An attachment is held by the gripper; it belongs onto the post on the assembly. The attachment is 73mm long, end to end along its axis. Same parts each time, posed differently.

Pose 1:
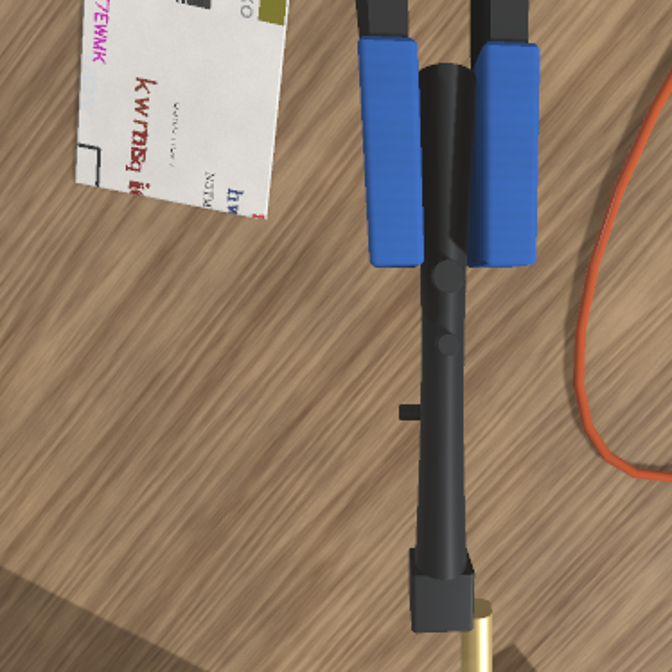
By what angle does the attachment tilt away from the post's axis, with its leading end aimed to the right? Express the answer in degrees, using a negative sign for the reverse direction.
-1.9
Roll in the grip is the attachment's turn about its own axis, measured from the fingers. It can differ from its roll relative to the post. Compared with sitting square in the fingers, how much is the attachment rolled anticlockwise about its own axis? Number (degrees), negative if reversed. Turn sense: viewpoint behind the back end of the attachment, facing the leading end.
0.0
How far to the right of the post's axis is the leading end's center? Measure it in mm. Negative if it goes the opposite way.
-5.7
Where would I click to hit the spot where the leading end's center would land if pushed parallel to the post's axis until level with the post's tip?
(440, 617)

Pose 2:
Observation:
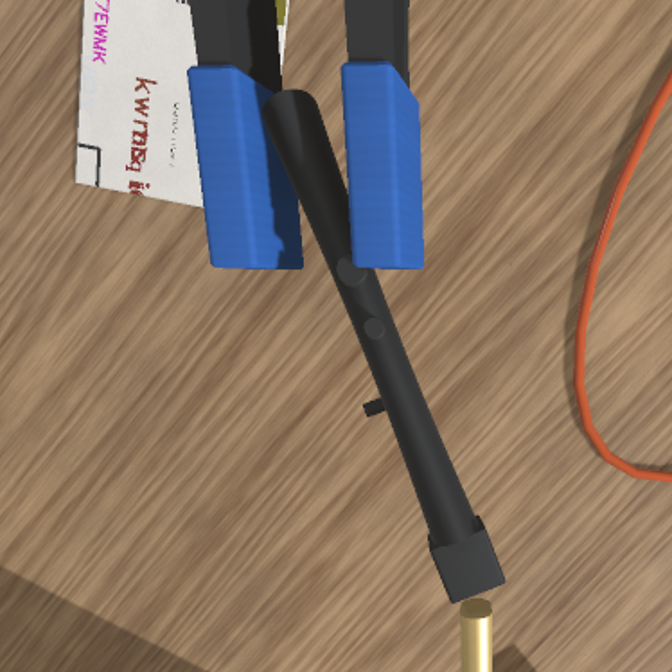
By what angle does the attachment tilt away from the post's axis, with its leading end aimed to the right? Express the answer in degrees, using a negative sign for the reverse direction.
+20.0
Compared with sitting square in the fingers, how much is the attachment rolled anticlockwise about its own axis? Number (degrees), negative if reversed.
+11.2
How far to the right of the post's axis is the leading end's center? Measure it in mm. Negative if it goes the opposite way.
0.0
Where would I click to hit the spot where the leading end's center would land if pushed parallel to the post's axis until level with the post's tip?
(475, 603)

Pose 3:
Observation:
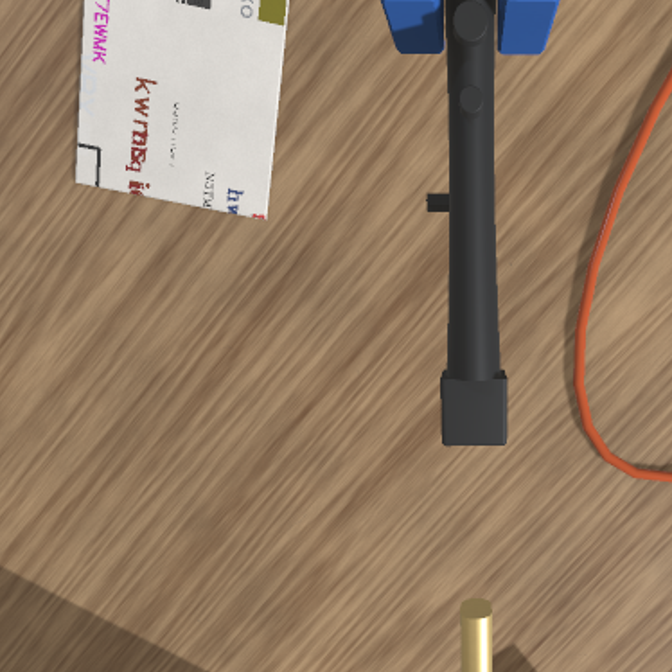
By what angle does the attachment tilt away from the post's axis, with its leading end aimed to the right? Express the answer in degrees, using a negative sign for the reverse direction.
0.0
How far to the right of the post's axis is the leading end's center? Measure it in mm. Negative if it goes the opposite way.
0.0
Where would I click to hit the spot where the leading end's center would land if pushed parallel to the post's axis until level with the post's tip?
(476, 608)

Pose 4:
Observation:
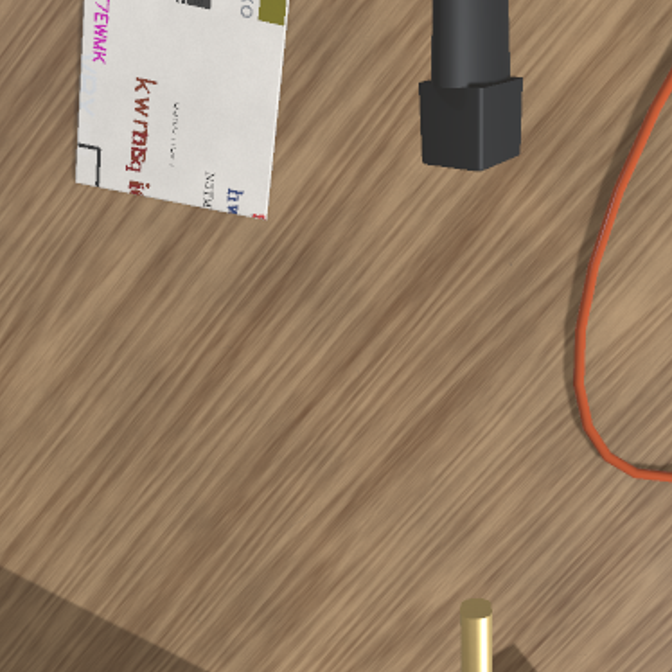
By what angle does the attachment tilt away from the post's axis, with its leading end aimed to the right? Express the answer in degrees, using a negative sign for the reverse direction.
-0.3
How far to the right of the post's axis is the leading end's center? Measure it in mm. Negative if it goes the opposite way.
+0.1
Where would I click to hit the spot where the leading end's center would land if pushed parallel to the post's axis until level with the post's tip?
(476, 597)

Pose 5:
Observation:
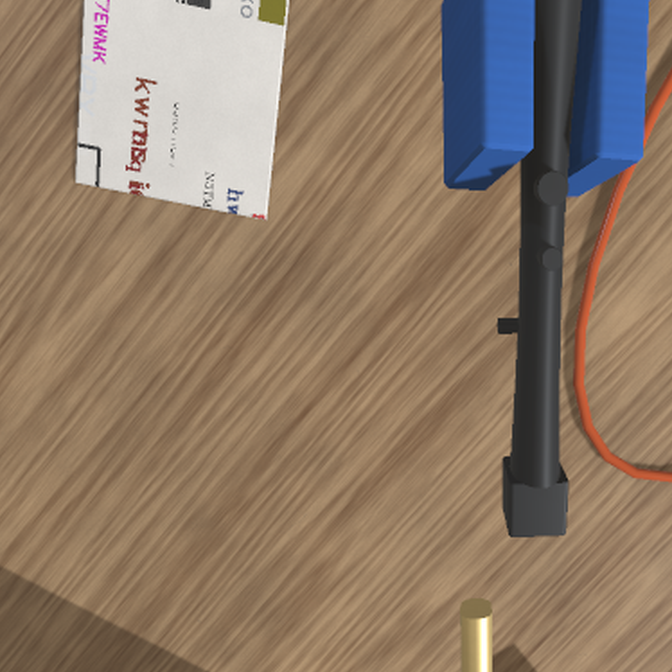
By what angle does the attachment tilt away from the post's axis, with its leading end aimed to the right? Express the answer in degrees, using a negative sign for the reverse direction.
-0.4
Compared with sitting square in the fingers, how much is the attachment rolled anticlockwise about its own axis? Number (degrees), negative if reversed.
-11.1
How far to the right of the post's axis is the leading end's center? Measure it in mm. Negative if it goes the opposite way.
+9.2
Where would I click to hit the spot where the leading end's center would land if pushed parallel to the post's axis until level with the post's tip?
(531, 588)
